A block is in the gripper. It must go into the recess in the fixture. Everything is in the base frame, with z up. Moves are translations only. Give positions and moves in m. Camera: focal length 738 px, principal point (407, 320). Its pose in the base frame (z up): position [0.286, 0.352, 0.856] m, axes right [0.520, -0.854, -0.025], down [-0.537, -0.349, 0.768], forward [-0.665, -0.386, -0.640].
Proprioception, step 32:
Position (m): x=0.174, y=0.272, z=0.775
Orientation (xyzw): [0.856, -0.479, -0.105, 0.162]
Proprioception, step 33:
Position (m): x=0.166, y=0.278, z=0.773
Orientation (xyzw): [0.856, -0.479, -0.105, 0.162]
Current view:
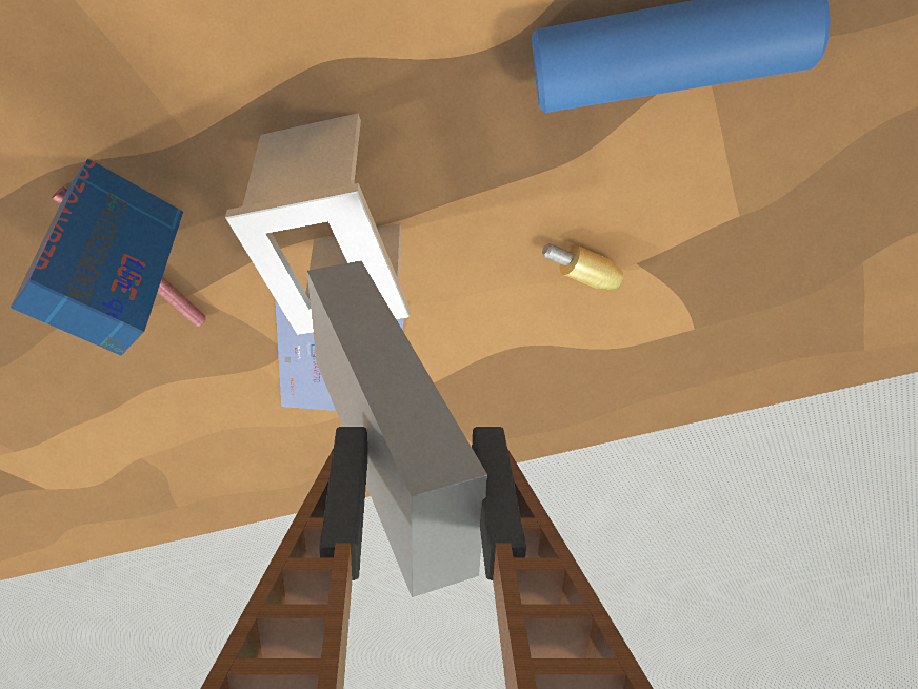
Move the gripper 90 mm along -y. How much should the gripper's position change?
x=0.000, y=-0.090, z=0.000
